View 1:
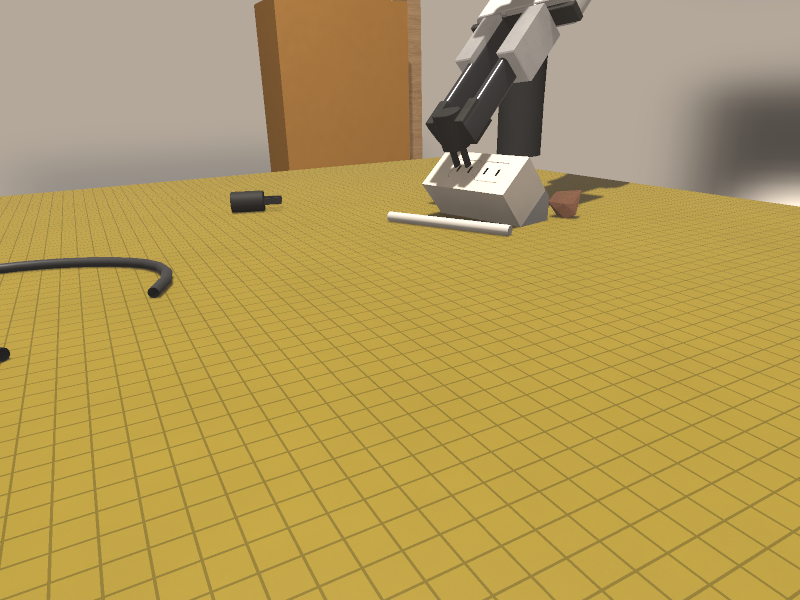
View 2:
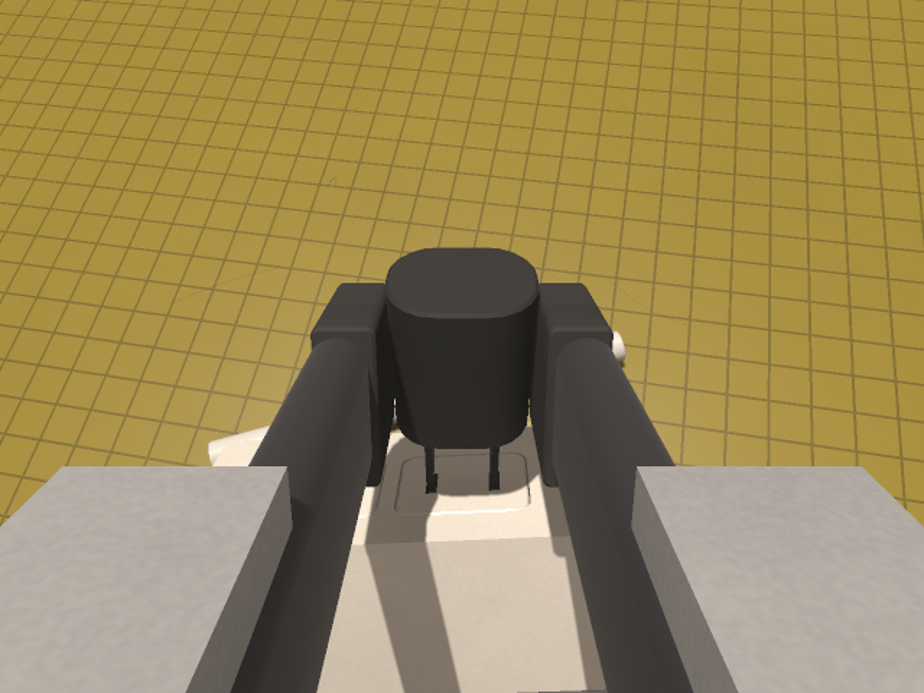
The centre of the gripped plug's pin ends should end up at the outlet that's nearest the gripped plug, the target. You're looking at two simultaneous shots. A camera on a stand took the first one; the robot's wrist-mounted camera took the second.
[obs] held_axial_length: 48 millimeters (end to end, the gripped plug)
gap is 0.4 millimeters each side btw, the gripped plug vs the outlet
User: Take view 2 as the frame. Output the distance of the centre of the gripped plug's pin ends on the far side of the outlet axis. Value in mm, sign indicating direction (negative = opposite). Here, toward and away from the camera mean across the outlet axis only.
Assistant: -0.3

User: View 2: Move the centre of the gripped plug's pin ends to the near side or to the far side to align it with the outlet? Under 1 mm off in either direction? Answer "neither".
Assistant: neither

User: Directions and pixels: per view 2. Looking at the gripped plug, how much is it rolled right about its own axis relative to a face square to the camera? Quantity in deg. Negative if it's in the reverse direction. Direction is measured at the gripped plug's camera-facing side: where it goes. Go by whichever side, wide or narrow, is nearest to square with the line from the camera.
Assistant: 0

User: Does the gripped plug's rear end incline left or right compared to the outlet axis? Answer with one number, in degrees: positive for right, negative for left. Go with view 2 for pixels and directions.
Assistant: +3

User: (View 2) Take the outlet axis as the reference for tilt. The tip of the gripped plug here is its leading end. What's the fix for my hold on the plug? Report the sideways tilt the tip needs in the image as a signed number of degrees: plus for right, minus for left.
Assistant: 3°

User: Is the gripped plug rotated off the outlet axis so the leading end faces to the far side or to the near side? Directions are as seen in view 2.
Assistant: Far side

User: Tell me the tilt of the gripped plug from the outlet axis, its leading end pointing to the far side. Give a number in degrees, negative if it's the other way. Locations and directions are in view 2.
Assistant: +18
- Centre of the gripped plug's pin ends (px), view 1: (463, 166)
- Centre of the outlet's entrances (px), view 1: (464, 169)
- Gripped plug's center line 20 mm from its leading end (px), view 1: (456, 144)
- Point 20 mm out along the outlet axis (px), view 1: (454, 151)
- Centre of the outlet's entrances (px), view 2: (462, 482)
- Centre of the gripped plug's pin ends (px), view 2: (462, 471)
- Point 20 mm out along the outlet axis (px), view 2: (456, 394)
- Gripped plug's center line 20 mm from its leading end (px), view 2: (462, 401)
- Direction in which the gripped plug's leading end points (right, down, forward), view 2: [0.00, 0.75, 0.66]
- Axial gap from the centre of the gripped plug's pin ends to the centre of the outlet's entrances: 2.7 mm
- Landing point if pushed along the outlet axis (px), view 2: (462, 482)
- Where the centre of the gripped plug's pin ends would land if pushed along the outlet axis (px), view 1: (464, 168)
